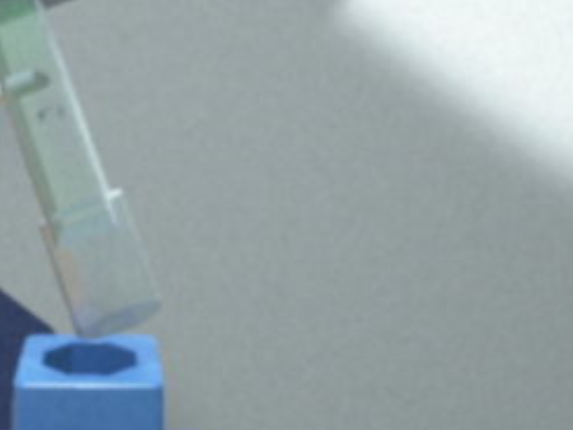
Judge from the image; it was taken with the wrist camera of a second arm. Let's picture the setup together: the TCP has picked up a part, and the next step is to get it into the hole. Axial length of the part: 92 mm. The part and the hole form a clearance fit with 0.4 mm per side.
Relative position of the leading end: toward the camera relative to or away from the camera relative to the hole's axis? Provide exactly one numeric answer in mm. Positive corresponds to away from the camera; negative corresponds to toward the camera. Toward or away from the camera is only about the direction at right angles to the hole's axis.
-0.3
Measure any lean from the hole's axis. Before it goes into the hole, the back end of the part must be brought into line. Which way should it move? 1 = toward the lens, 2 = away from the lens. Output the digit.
1
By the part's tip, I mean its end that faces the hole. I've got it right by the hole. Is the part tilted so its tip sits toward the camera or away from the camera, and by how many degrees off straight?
Tip toward the camera, 2°
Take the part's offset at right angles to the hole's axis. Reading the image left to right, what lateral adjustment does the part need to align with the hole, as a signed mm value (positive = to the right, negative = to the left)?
-4.4 mm
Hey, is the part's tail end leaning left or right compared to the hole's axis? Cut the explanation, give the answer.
left
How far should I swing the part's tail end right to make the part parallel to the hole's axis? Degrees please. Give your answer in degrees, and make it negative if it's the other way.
21
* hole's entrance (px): [89, 357]
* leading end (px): [120, 320]
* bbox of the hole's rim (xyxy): [42, 341, 136, 374]
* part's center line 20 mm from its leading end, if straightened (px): [121, 178]
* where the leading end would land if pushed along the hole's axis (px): [120, 358]
